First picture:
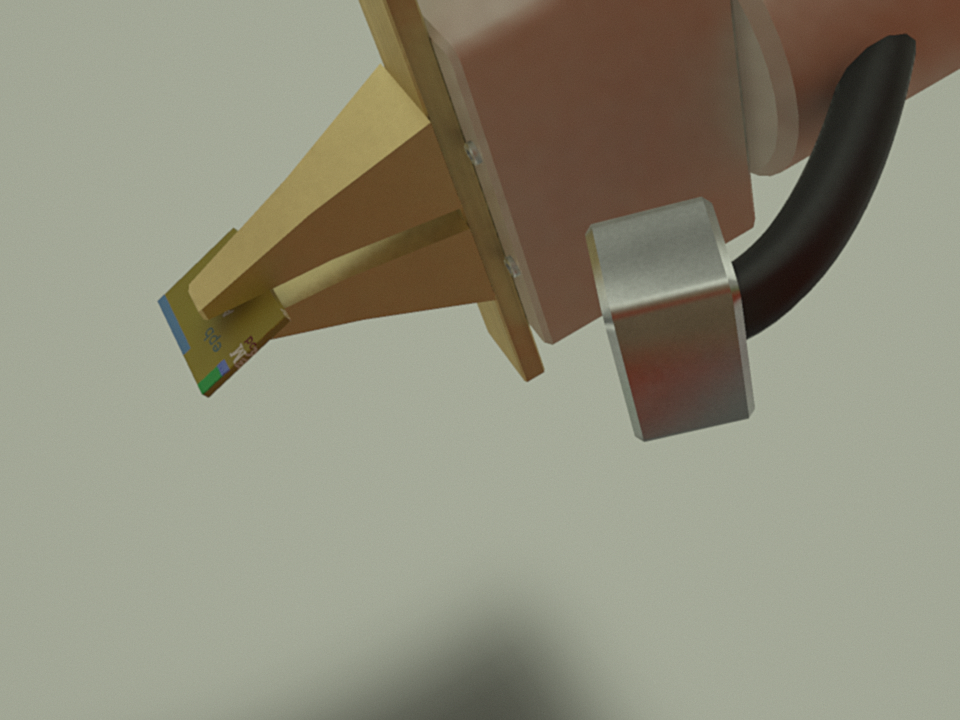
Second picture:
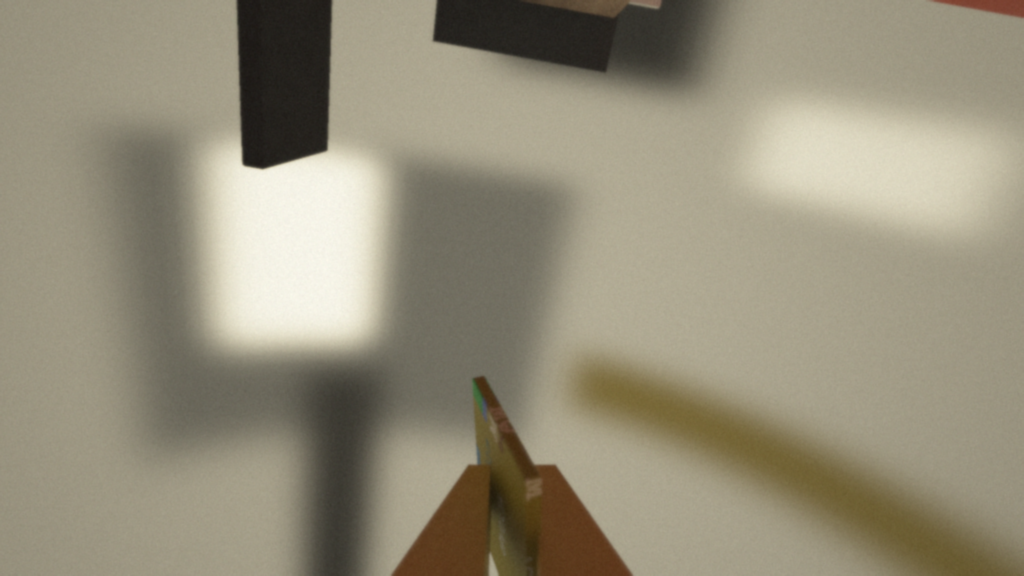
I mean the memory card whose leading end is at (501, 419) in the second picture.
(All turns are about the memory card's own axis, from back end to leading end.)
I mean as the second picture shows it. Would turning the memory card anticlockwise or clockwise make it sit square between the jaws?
Clockwise
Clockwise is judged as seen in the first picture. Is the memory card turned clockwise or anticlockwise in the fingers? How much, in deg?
Anticlockwise, 19°
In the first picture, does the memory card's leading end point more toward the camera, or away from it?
Toward
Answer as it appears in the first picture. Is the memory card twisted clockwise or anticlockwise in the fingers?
Anticlockwise
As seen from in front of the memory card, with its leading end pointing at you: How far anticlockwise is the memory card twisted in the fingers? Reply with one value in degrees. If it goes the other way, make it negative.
19
